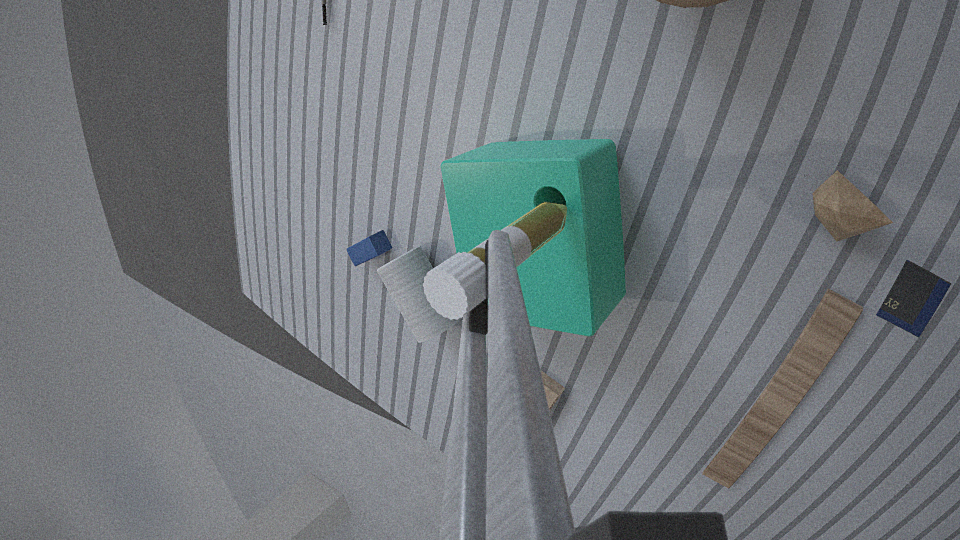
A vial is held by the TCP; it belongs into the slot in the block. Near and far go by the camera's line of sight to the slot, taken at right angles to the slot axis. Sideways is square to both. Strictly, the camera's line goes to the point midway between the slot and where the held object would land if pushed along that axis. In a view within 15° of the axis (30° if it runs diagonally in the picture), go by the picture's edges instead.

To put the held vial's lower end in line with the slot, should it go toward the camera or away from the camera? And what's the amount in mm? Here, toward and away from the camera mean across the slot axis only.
Away, 4.7 mm

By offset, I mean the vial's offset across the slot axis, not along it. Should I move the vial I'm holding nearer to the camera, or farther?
I should move it farther.

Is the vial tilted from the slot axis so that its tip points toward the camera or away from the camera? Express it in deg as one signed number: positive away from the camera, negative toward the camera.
-1

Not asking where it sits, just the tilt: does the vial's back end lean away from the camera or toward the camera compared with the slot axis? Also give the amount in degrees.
Away, 1°

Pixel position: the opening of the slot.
(550, 204)

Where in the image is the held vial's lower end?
(563, 208)

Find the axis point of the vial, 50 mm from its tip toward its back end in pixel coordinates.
(488, 263)

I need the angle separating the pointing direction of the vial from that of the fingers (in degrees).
37°

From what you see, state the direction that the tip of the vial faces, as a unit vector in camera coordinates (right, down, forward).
[0.57, -0.40, 0.71]

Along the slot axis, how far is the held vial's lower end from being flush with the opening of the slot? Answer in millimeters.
1.2 mm

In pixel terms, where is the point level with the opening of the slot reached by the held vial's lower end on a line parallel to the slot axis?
(565, 207)
